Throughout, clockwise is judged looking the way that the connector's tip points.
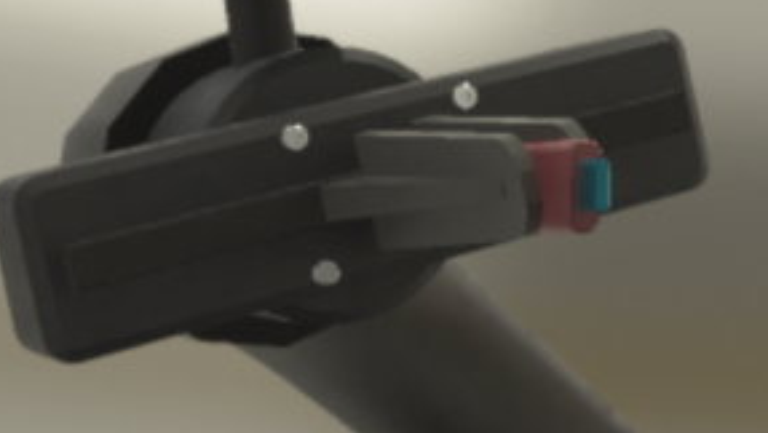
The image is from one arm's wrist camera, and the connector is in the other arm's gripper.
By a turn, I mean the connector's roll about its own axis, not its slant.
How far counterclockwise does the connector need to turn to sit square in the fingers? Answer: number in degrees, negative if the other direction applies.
-15
